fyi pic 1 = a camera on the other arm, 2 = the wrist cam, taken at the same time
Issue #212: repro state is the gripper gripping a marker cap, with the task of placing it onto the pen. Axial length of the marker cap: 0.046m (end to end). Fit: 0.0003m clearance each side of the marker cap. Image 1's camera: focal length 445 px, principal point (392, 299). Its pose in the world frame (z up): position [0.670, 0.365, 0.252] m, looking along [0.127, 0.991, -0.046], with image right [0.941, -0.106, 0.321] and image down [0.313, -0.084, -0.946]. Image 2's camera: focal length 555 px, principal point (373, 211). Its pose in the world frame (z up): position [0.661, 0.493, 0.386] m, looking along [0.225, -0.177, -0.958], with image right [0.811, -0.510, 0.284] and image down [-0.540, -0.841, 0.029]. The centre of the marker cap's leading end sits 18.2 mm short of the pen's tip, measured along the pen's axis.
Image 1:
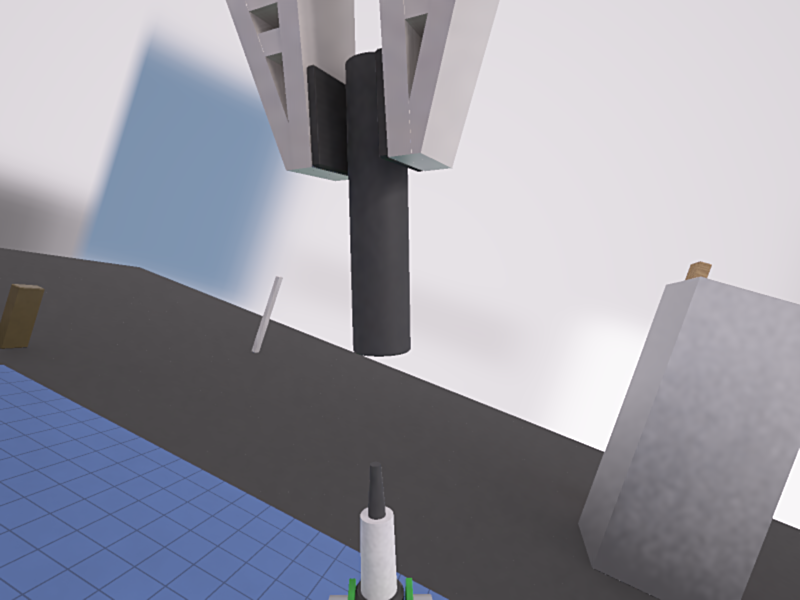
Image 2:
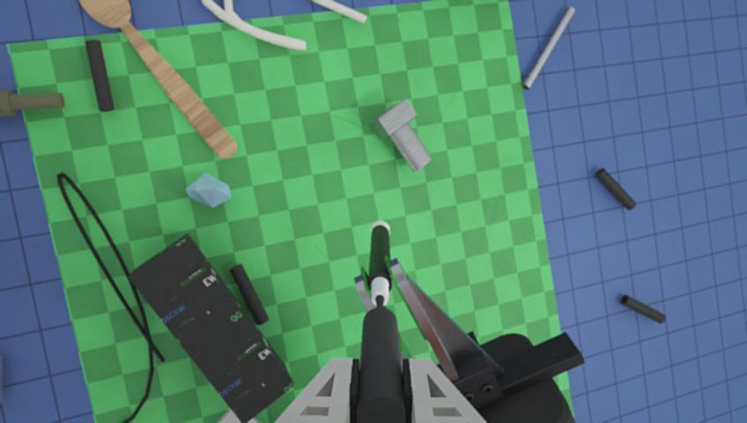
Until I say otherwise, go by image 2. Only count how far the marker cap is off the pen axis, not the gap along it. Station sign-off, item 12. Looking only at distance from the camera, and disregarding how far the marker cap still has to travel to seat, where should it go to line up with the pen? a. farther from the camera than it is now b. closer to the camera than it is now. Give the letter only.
a
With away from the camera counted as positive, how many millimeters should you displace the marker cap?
3.4 mm
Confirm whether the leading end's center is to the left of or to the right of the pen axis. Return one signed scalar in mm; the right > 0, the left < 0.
0.1
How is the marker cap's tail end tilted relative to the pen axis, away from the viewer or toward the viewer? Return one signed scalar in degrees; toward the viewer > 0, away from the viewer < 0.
0
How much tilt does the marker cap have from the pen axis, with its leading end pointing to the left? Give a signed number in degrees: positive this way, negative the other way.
0
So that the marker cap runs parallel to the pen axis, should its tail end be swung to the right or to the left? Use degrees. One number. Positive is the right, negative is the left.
0
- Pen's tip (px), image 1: (375, 464)
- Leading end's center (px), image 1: (381, 350)
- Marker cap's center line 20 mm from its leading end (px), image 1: (379, 230)
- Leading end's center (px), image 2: (380, 323)
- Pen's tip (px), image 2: (379, 309)
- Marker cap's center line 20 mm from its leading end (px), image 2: (380, 357)
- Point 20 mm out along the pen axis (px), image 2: (379, 337)
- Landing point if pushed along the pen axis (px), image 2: (380, 299)
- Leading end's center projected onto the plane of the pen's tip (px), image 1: (384, 455)
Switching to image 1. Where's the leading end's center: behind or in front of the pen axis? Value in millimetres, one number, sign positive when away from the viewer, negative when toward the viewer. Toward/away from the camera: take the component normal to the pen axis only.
3.0
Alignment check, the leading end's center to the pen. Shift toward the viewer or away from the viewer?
Toward
